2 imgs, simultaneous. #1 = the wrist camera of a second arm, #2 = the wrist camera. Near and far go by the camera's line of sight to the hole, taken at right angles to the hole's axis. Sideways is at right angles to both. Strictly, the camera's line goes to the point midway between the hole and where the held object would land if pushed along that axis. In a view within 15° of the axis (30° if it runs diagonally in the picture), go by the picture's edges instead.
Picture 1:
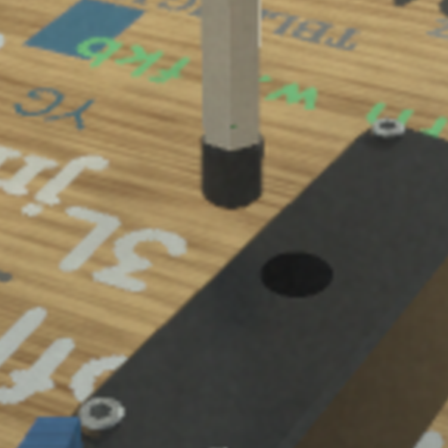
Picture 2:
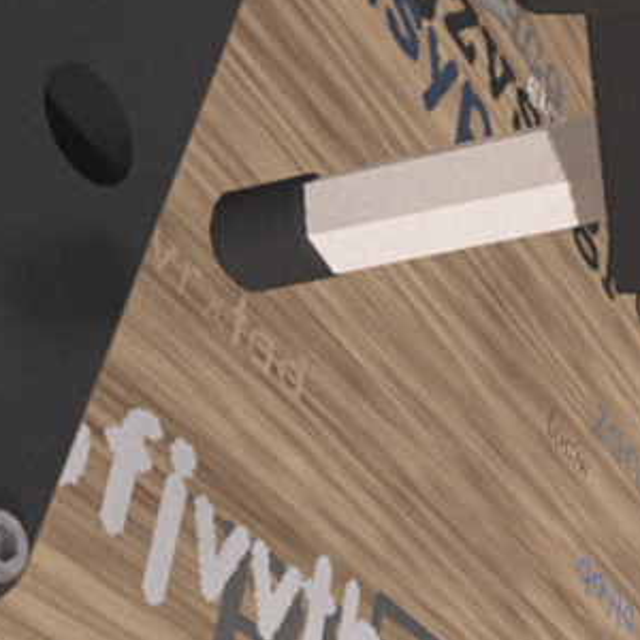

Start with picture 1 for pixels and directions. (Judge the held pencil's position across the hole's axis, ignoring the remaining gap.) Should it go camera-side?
Yes.

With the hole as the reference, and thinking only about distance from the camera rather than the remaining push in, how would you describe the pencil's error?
Further from the camera than the target

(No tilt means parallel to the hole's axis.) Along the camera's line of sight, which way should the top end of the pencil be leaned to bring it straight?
Toward the camera

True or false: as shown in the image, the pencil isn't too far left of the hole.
False

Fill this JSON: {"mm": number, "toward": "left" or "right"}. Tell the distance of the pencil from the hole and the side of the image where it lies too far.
{"mm": 10.1, "toward": "left"}
